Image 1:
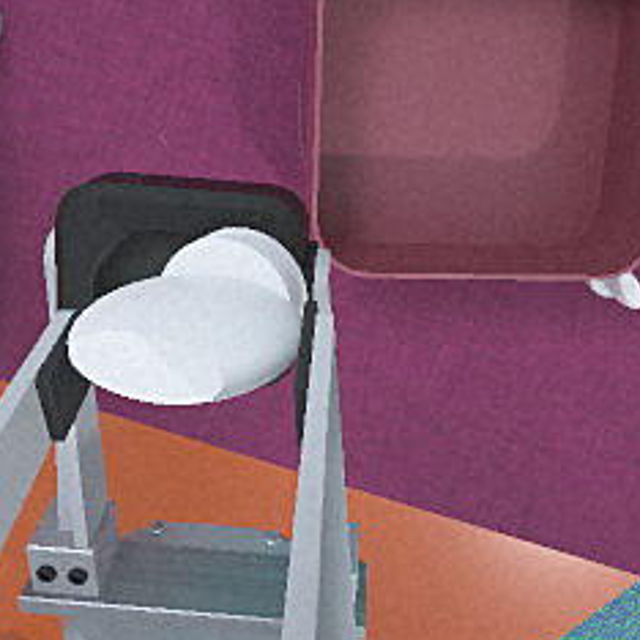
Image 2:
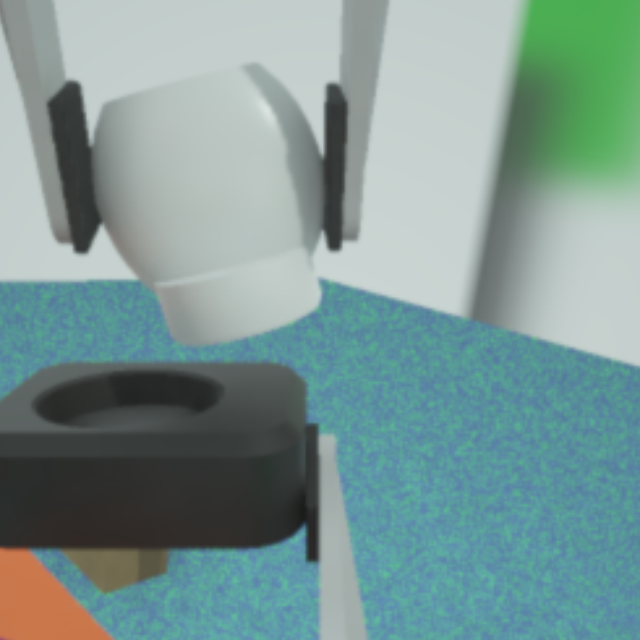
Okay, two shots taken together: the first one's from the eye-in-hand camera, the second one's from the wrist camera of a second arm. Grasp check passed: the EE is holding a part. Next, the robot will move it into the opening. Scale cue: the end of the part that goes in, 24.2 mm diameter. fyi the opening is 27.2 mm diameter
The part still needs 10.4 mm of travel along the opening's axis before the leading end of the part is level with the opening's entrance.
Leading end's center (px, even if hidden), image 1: (245, 292)
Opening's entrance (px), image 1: (161, 299)
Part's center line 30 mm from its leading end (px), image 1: (162, 354)
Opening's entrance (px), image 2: (130, 395)
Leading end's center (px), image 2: (247, 319)
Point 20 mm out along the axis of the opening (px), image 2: (119, 263)
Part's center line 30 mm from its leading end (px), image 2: (191, 120)
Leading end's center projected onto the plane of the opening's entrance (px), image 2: (249, 383)
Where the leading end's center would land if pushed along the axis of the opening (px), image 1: (253, 276)
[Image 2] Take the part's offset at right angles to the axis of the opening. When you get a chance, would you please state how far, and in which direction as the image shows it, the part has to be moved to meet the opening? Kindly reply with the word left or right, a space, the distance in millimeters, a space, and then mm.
left 18.4 mm
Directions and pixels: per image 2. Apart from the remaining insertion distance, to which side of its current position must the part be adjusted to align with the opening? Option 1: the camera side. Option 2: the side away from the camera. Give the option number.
1
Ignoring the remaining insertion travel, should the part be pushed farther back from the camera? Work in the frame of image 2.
No.
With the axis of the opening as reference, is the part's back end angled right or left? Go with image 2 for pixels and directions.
Left
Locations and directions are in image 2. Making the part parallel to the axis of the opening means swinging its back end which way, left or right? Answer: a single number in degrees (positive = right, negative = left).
+14
